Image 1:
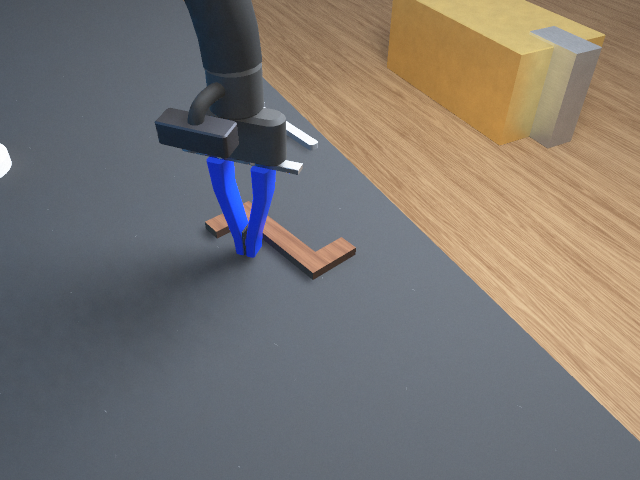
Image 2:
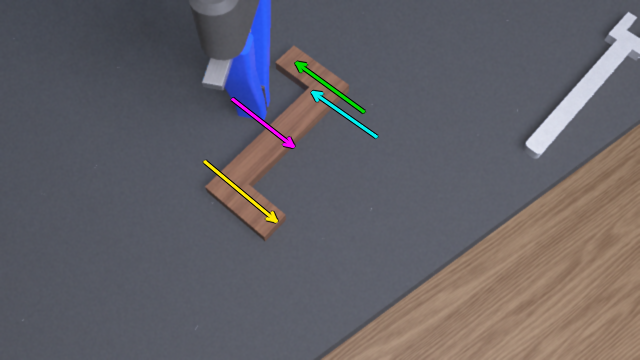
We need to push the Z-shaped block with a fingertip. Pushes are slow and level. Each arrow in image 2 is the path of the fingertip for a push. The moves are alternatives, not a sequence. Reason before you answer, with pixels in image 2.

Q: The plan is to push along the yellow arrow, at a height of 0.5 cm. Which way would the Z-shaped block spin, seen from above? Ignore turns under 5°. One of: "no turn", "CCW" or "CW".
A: Center of mass: (280, 136)
Path: (205, 161) to (275, 220)
Looking along the push, its line passes 5.6 cm right of the center of mass.
Pushing on the right turns it counterclockwise.
Answer: CCW

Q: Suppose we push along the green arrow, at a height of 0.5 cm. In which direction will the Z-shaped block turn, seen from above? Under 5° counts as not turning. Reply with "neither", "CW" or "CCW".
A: Center of mass: (280, 136)
Path: (363, 111) to (296, 63)
Looking along the push, its line passes 6.4 cm right of the center of mass.
Pushing on the right turns it counterclockwise.
Answer: CCW
